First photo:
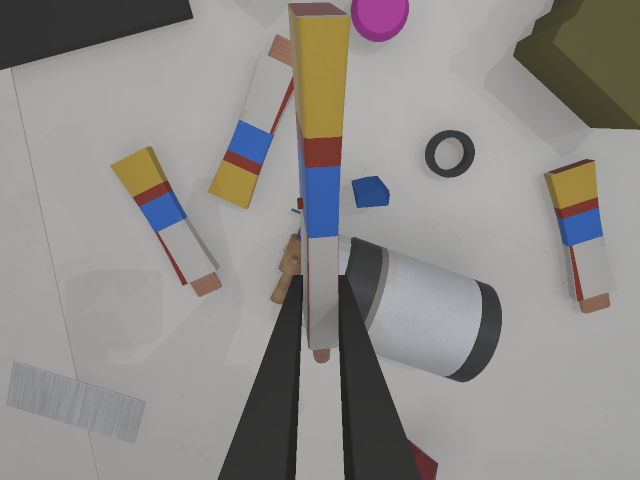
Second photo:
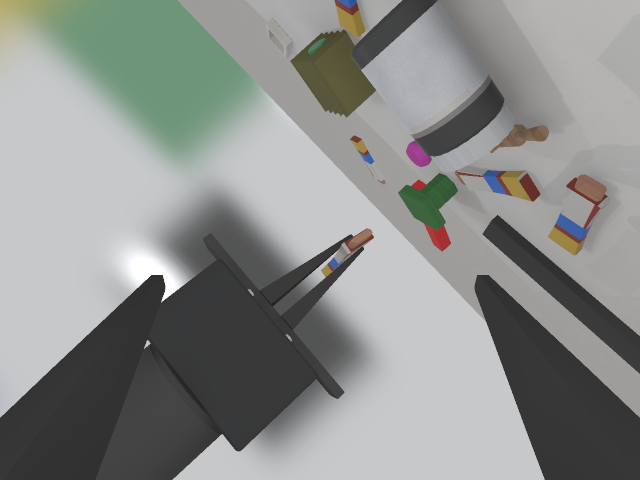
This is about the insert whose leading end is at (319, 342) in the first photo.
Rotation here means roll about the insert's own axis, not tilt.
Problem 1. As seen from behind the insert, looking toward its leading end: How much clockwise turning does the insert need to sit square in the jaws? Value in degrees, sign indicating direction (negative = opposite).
8

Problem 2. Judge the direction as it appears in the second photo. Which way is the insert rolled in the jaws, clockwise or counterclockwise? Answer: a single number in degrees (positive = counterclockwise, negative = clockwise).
-8

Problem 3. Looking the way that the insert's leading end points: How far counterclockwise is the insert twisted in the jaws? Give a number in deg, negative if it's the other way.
8

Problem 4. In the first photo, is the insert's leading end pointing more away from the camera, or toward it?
away

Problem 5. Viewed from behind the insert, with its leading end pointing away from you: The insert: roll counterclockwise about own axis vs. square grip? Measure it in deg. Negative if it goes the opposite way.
8
